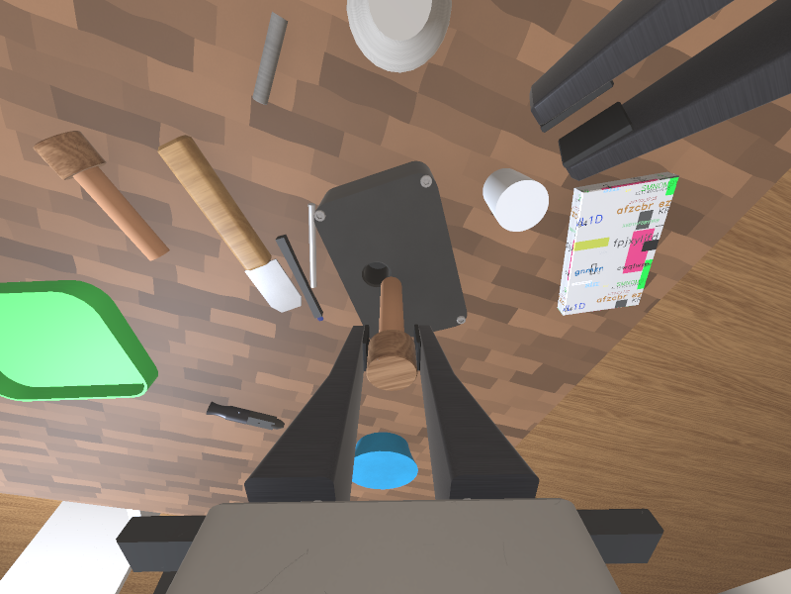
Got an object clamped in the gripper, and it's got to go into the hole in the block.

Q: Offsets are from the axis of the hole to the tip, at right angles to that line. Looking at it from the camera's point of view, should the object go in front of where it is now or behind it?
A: front
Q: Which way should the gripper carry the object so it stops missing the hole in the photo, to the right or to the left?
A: It should carry it to the left.
